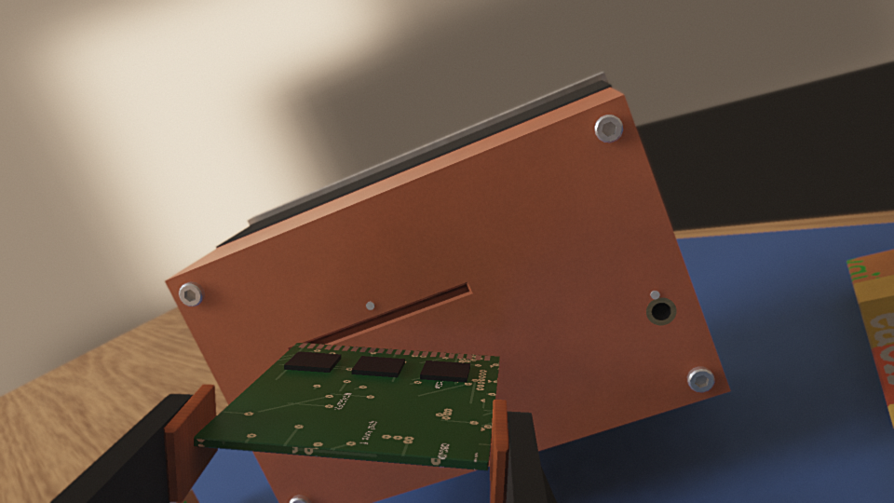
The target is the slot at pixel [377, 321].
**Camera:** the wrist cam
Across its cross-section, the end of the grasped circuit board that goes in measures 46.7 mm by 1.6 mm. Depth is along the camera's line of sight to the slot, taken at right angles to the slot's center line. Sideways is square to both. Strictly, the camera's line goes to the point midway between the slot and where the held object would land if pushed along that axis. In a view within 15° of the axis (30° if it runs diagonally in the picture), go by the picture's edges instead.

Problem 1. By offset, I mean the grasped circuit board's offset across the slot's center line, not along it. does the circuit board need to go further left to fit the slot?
yes
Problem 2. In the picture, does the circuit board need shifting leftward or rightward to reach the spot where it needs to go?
It needs shifting leftward.
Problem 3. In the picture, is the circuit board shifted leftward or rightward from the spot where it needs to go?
It's shifted rightward.
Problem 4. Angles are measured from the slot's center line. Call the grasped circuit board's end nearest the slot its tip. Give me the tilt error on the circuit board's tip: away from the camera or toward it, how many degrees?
Away from the camera, 6°
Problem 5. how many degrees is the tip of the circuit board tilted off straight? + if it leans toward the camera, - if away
-6°
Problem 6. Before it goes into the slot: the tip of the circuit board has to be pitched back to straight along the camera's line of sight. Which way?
Toward the lens
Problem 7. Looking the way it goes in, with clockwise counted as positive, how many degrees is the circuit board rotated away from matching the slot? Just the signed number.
+24
